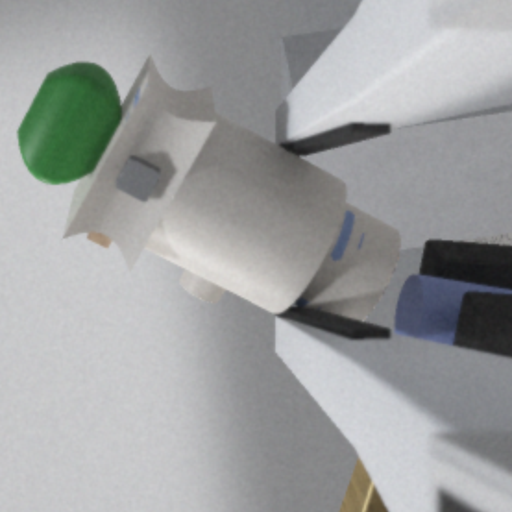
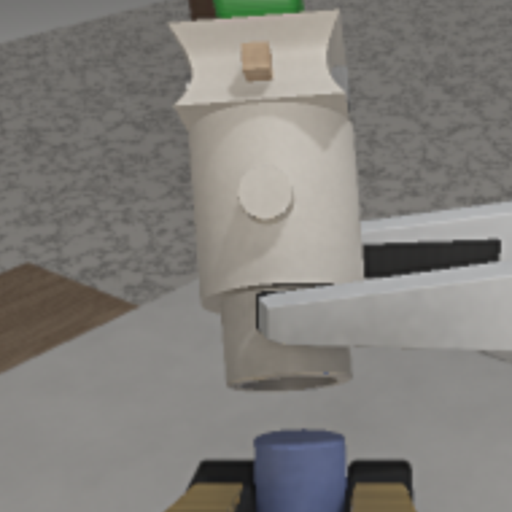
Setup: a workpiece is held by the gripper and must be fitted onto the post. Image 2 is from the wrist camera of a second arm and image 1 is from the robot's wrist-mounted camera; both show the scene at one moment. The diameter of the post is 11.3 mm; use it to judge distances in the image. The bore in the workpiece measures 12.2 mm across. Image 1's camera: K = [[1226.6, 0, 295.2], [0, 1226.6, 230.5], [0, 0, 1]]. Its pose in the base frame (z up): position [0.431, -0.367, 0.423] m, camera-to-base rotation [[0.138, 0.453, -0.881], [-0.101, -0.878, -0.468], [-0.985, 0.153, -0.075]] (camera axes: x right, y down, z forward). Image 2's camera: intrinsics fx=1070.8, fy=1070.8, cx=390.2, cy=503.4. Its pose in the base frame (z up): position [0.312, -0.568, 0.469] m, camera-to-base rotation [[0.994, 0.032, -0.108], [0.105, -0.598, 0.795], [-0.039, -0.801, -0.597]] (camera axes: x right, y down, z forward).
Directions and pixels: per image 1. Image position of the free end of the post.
(408, 313)
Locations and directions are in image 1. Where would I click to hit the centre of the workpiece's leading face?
(370, 279)
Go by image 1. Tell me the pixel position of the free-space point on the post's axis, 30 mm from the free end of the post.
(199, 280)
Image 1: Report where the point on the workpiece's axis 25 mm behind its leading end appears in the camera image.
(214, 197)
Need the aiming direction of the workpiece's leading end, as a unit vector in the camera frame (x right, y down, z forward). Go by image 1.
[0.86, 0.45, 0.25]
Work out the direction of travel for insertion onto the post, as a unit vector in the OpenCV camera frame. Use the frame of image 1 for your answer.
[0.96, 0.16, 0.23]
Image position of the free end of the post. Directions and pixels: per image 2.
(299, 438)
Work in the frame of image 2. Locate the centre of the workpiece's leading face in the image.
(289, 383)
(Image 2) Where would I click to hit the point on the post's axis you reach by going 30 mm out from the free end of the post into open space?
(293, 184)
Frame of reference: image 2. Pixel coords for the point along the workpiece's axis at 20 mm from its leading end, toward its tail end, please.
(278, 224)
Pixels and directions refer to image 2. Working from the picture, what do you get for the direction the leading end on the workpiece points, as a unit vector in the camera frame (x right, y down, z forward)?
[0.07, 1.00, -0.01]
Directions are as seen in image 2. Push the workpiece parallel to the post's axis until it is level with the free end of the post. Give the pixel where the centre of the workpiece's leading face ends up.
(291, 432)
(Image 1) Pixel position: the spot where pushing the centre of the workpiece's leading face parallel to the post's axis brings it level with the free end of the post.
(412, 286)
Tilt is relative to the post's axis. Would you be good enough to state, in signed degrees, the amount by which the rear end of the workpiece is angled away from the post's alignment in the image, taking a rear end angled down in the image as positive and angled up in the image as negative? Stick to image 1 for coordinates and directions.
-17°
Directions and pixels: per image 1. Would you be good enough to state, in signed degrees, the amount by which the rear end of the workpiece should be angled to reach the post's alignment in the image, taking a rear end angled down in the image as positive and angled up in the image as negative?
+17°
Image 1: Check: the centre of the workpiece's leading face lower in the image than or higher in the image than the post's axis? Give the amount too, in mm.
3.9 mm higher
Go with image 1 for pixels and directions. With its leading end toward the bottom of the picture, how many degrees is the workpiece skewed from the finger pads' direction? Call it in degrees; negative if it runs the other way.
27
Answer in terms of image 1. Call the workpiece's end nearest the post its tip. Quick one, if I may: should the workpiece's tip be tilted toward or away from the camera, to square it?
Toward
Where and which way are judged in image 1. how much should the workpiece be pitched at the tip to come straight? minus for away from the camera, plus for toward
+2°
